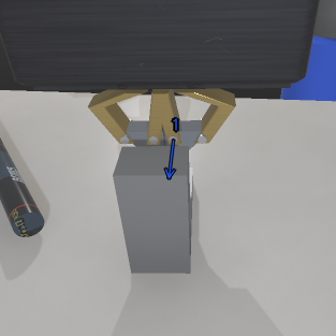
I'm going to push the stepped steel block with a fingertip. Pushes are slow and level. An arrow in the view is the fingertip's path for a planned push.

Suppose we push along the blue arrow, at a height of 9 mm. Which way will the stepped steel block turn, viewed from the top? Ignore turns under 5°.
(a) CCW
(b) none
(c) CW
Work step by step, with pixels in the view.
The push goes from (173, 139) to (169, 177).
In the view, it goes mostly down.
The center of mass is at (161, 208). Projected to the push's height, it's at (163, 227).
The push's line passes through the center of mass.
Pushing down, through the center of mass, slides it with almost no turn.
Answer: b
